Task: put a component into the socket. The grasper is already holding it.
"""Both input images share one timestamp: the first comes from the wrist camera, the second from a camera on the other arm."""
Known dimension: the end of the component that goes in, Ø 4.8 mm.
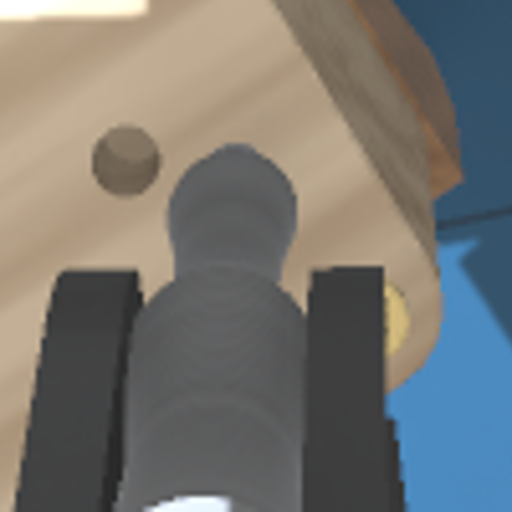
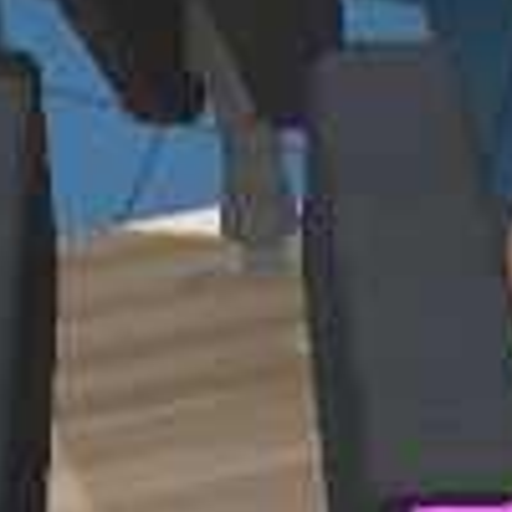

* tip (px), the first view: (235, 176)
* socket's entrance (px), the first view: (126, 161)
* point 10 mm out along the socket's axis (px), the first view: (110, 223)
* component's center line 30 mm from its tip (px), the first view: (217, 404)
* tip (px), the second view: (266, 272)
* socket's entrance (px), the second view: (204, 280)
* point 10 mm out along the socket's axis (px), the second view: (192, 204)
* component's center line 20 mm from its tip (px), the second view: (247, 112)
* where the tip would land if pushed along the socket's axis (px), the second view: (268, 288)
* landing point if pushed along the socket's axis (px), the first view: (237, 163)
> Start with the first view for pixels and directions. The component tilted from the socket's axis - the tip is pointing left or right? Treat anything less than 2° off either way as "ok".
ok
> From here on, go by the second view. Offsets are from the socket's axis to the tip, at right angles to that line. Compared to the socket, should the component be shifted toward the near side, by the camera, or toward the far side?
Toward the far side, 3.7 mm.
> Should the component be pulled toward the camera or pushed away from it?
pushed
